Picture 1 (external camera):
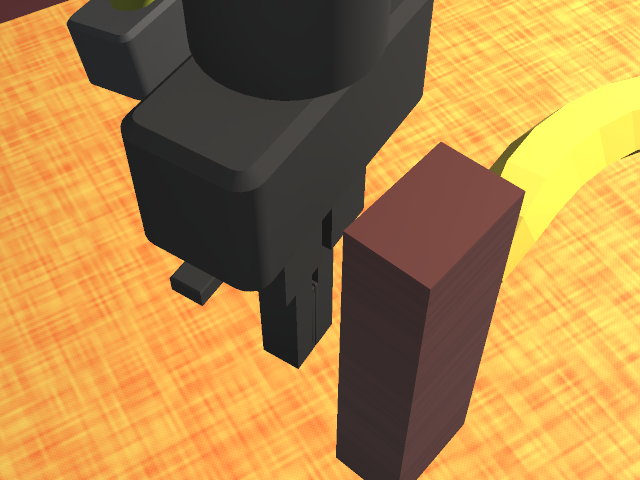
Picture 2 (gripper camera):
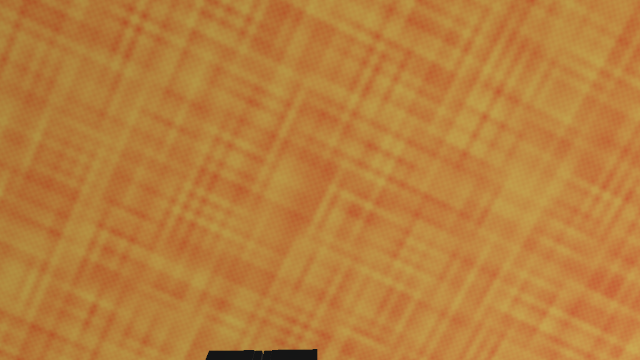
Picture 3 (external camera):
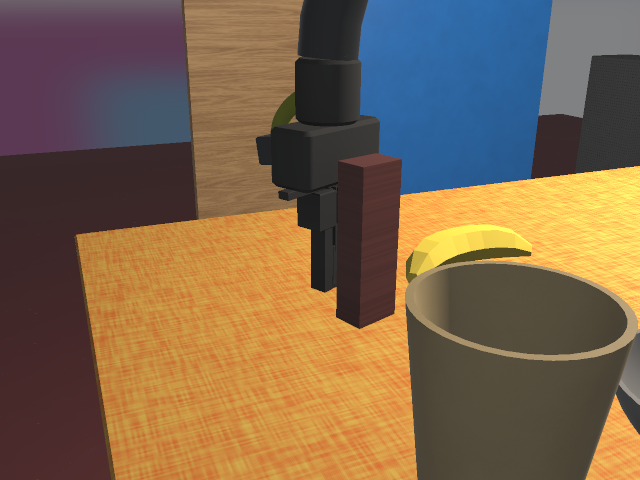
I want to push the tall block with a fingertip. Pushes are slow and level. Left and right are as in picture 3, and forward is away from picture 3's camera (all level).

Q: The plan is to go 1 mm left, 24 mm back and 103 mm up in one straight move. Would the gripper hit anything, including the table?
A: No
